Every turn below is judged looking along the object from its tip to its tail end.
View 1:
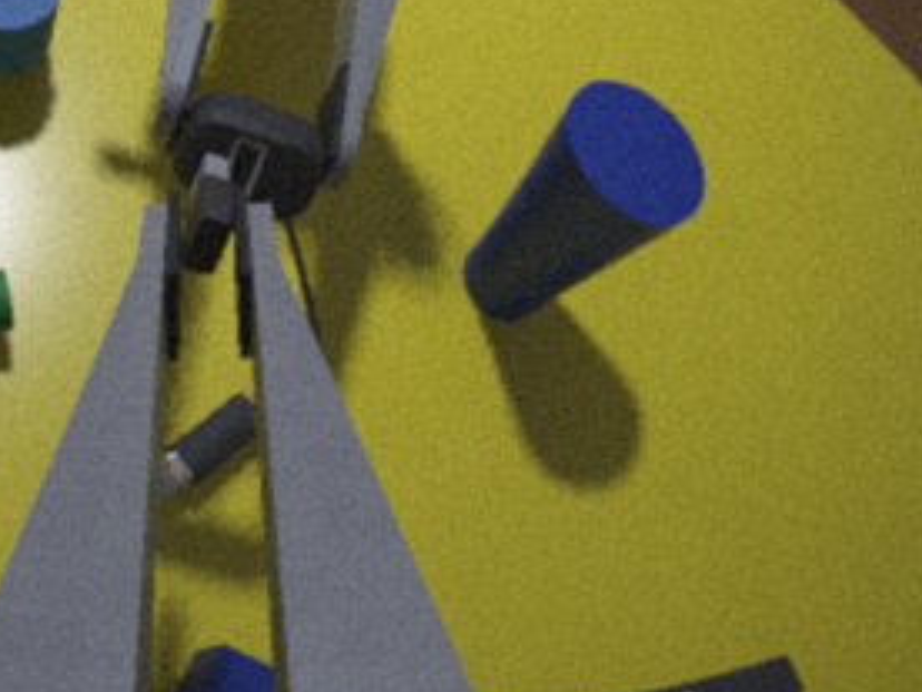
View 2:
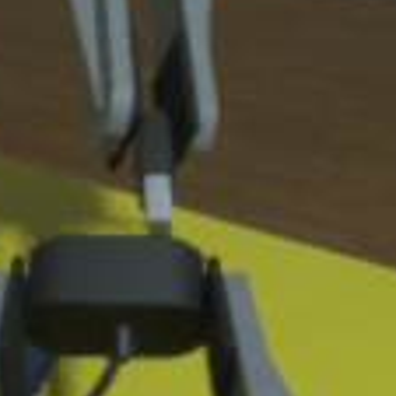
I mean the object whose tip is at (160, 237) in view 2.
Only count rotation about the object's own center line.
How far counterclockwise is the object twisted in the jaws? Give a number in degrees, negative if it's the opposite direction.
20.5
